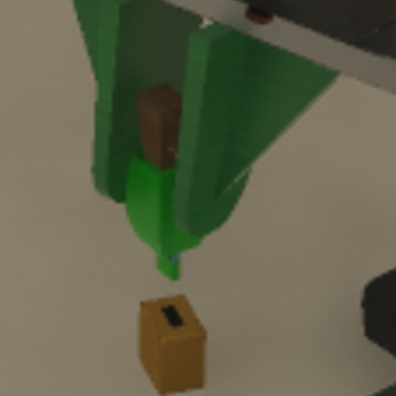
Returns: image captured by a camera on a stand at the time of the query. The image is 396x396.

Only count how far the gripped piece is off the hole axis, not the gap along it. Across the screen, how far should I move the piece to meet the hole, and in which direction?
1 mm to the right

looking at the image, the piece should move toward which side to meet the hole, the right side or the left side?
the right side

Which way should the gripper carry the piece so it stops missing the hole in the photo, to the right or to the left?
It should carry it to the right.

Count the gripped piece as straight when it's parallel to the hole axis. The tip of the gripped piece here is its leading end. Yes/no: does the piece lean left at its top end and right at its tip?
yes
